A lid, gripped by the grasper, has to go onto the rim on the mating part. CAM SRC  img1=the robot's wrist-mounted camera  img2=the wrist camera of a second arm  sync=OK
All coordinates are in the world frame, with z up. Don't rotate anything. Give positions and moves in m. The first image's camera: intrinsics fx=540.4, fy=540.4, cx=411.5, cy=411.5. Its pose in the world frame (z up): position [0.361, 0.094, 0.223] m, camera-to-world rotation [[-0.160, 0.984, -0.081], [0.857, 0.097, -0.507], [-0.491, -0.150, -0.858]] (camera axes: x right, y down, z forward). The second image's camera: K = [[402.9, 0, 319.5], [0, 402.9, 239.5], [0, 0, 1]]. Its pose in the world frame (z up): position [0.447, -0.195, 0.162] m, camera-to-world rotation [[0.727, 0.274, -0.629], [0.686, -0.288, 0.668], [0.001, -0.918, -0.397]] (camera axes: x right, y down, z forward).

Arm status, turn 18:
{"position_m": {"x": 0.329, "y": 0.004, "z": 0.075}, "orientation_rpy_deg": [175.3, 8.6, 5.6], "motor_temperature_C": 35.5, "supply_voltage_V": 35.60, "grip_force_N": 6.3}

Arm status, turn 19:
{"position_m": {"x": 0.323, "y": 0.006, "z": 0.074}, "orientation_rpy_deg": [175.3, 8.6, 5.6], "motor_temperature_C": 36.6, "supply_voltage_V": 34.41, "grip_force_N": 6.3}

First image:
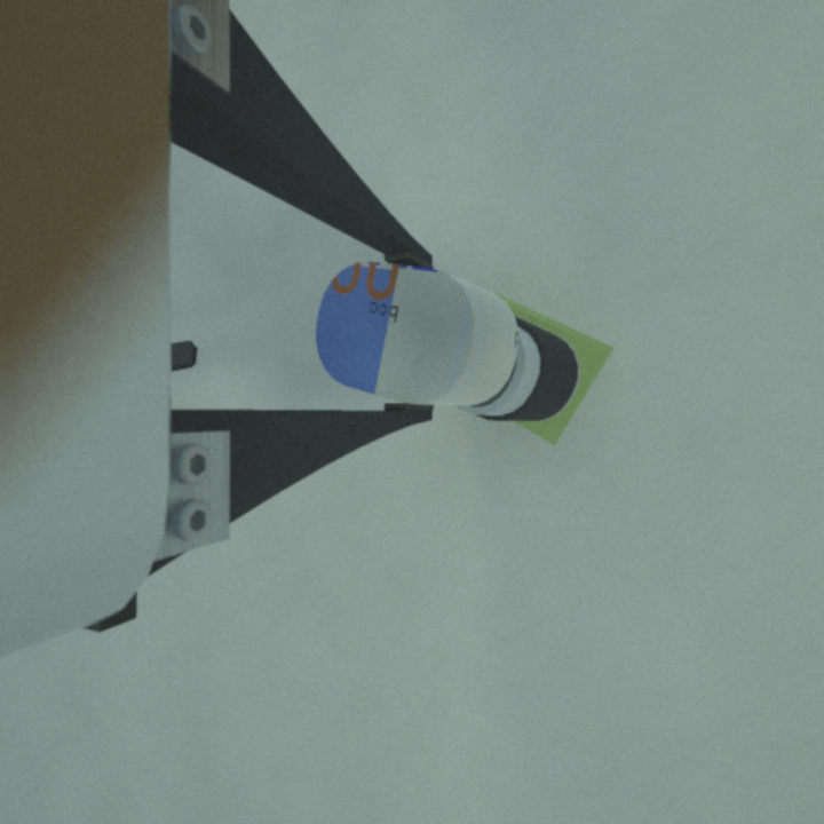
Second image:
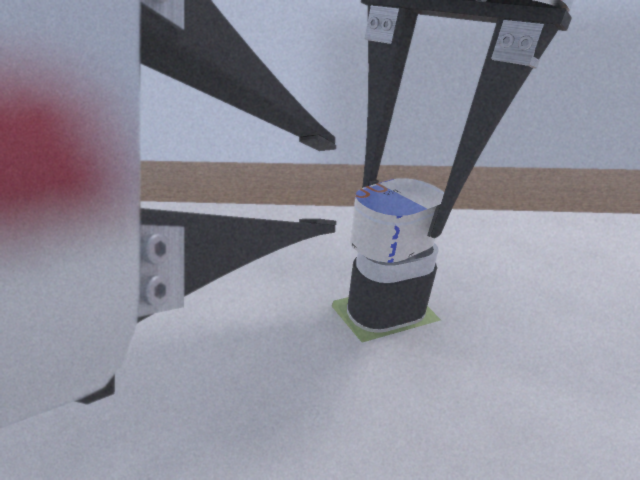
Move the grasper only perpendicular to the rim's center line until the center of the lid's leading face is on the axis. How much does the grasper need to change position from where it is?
{"x": 0.003, "y": 0.004, "z": 0.000}

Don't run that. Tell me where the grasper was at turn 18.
{"x": 0.329, "y": 0.004, "z": 0.075}

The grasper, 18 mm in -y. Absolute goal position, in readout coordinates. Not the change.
{"x": 0.323, "y": -0.012, "z": 0.074}
